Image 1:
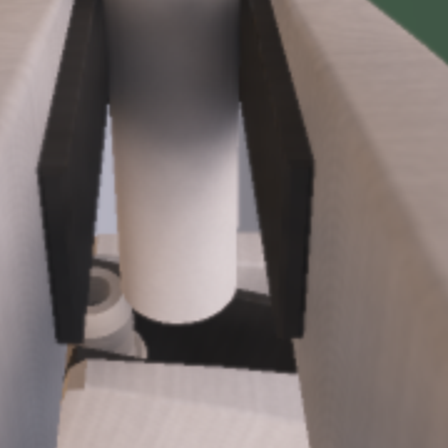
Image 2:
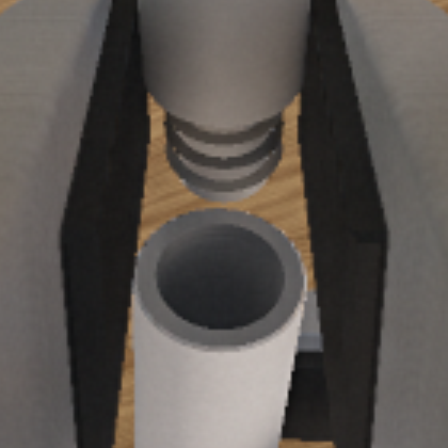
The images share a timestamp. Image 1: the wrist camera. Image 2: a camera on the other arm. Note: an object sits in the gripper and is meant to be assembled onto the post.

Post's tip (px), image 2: [224, 167]

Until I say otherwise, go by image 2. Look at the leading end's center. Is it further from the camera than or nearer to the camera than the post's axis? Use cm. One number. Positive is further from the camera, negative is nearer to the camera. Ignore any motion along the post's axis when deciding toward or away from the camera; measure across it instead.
-1.14

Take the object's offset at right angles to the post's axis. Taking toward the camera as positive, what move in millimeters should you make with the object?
-11.4 mm
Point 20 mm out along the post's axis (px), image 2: [224, 291]
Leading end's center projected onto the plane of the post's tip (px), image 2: [220, 269]
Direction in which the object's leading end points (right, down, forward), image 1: [0.02, 0.89, 0.46]
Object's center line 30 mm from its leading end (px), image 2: [206, 441]

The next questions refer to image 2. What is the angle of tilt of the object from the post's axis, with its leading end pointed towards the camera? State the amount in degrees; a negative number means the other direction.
0

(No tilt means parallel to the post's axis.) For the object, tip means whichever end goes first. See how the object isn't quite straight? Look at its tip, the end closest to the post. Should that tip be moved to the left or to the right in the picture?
Left

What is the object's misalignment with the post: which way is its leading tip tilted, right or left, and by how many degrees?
Right, 3 degrees
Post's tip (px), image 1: [90, 290]
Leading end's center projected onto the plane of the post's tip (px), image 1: [178, 286]
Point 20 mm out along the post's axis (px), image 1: [79, 168]
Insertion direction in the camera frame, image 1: [0.02, 0.86, 0.50]
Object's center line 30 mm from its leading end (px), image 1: [173, 81]
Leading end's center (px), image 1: [178, 282]
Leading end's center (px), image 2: [220, 274]
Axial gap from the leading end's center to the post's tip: 0.08 cm
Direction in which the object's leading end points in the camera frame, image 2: [0.05, -0.70, -0.71]
